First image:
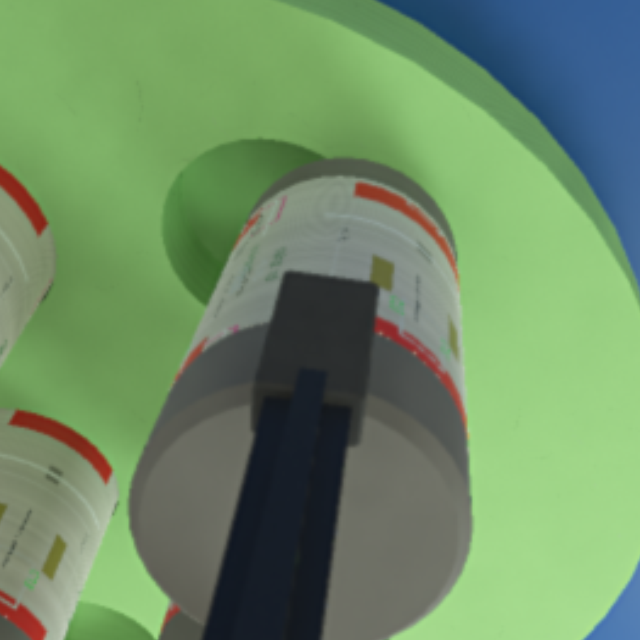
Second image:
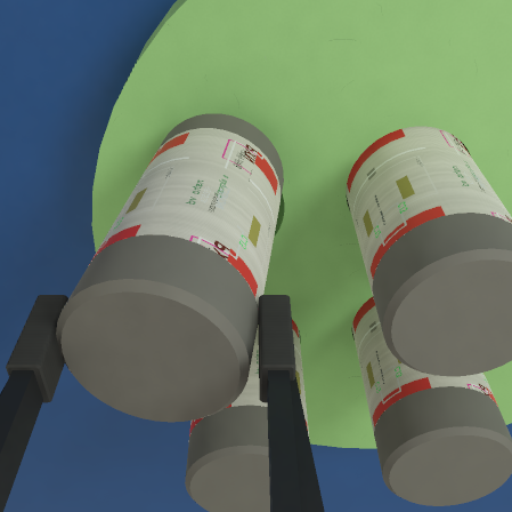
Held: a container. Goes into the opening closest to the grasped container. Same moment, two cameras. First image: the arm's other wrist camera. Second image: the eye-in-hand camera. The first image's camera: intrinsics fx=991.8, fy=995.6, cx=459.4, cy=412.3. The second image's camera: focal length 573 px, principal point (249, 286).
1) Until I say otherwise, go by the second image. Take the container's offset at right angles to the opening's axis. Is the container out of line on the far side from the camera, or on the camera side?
On the camera side, 17.5 mm.

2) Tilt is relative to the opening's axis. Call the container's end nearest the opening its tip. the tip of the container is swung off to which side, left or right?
right

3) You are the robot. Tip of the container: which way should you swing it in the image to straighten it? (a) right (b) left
b

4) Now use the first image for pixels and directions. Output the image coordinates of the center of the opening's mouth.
(272, 242)

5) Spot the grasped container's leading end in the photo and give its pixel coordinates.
(350, 261)

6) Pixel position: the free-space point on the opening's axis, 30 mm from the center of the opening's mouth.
(249, 317)

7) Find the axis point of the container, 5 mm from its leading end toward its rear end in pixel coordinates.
(348, 270)

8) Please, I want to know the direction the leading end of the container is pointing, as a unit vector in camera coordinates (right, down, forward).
[-0.02, -0.52, 0.86]

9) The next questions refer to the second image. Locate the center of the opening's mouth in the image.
(223, 209)

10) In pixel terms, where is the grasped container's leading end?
(220, 173)

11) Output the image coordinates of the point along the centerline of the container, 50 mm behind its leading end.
(192, 250)

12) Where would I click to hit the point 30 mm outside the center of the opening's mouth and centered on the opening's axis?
(220, 253)

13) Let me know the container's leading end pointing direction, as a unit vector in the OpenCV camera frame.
[0.13, -0.62, 0.78]

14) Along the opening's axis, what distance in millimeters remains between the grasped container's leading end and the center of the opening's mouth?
3.6 mm

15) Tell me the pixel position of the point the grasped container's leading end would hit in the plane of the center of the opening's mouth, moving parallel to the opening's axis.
(220, 169)

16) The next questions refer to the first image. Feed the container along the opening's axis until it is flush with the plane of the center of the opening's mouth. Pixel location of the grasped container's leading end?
(351, 252)
